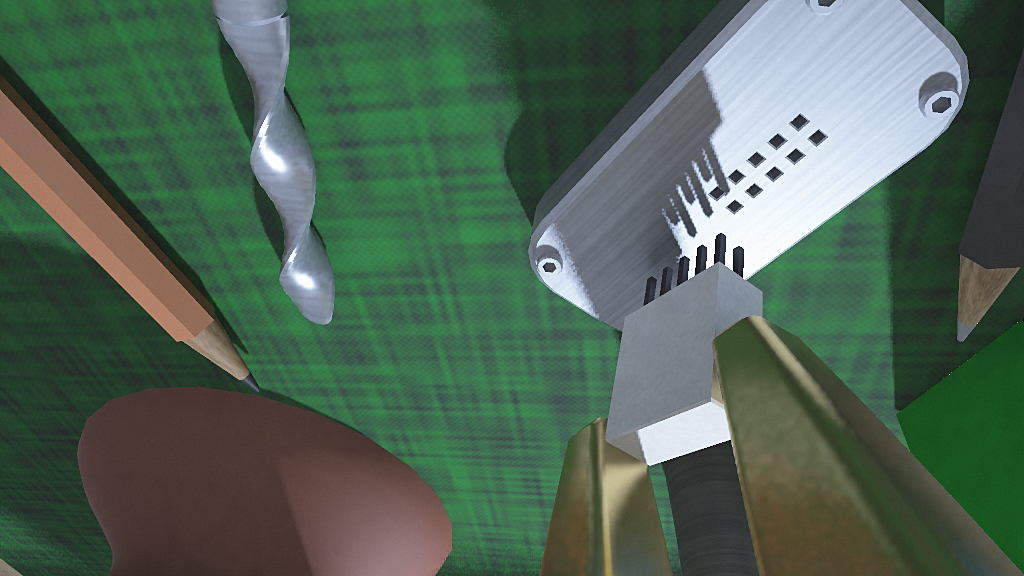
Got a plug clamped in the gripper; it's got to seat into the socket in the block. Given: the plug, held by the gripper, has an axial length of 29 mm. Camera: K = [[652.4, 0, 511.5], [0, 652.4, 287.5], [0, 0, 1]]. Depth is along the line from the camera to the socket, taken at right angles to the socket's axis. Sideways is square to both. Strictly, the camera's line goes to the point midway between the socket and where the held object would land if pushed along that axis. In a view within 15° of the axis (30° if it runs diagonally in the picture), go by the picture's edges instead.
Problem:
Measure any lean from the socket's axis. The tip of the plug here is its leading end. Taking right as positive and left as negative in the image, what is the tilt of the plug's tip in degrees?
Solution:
10°

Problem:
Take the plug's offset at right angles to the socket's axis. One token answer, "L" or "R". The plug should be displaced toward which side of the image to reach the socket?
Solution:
R

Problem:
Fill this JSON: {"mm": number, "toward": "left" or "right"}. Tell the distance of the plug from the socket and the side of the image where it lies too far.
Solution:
{"mm": 12, "toward": "left"}

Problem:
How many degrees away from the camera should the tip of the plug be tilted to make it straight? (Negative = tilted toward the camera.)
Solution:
7°

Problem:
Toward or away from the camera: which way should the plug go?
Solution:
Toward the camera

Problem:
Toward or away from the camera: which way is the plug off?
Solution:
Away from the camera

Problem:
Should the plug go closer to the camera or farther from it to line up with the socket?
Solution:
Closer
